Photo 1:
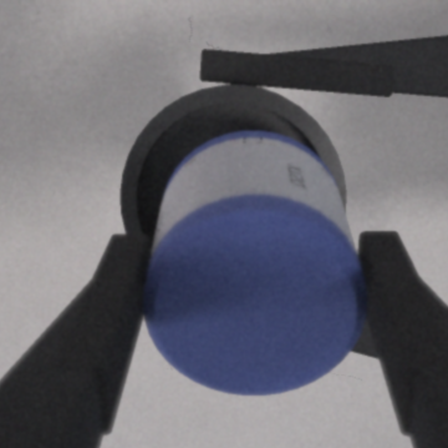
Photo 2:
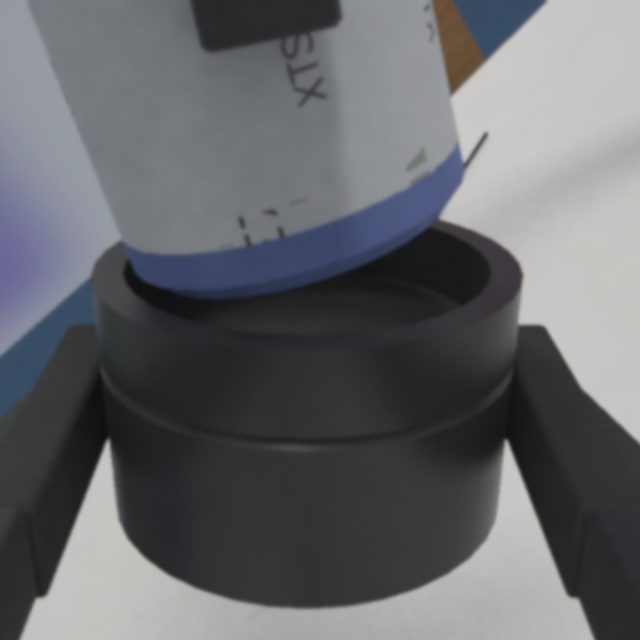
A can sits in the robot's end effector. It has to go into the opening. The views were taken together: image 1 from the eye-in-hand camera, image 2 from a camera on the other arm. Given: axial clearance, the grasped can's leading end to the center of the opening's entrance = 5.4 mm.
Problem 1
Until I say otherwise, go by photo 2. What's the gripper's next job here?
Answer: Tilt the can's back end 16 deg right and 3 deg away from the camera, pivoting on its leading end. Move the can 4.1 mm away from the camera. Then guide it straight in.
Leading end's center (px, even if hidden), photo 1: (251, 212)
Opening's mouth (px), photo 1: (232, 202)
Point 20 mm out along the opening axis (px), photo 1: (229, 221)
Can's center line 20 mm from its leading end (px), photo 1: (252, 262)
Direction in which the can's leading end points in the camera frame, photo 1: [0.02, -0.54, 0.84]
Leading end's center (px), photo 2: (300, 226)
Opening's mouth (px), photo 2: (307, 262)
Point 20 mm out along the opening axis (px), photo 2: (307, 78)
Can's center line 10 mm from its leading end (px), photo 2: (273, 136)
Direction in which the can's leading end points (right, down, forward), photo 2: [0.27, 0.84, 0.47]
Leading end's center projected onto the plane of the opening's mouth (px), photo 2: (300, 274)
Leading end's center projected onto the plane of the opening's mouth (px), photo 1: (251, 207)
